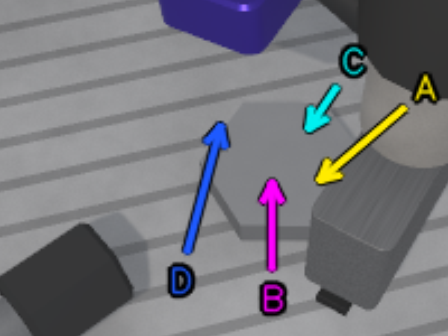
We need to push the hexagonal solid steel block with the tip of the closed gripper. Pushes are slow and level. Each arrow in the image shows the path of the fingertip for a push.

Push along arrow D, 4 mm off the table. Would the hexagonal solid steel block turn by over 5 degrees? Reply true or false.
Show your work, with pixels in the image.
The push goes from (187, 250) to (220, 126).
In the image, it goes mostly up.
The center of mass is at (283, 170).
The push's line passes left of the center of mass.
Pushing up, left of the center of mass, turns it clockwise.
Answer: true
